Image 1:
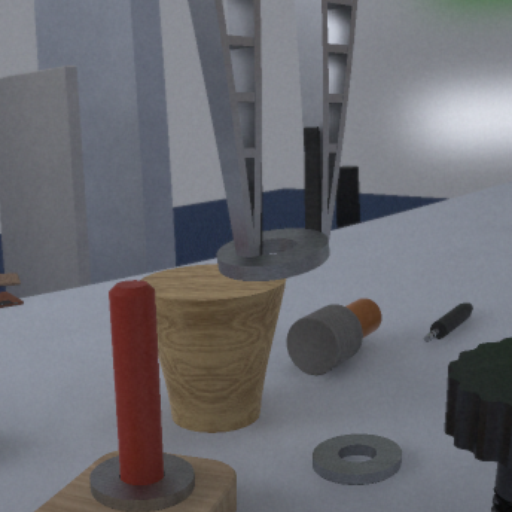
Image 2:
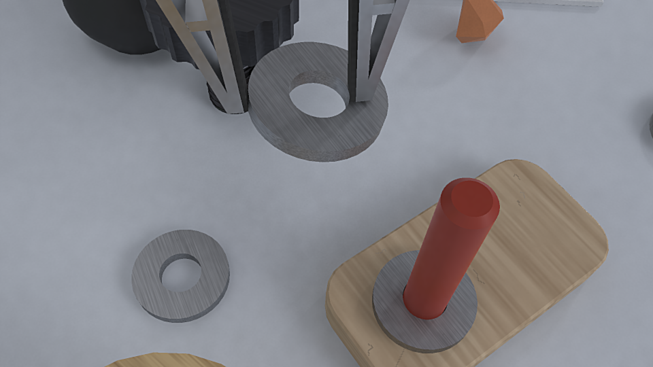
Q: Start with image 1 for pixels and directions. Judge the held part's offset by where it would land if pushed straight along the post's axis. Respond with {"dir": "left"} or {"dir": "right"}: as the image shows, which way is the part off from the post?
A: {"dir": "right"}
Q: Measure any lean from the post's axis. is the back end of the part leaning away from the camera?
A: no
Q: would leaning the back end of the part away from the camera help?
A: yes
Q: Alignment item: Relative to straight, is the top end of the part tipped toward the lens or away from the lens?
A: The top end is tipped 6° toward the lens.
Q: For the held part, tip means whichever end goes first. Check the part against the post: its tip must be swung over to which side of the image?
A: Left
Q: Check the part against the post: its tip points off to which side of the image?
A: Right
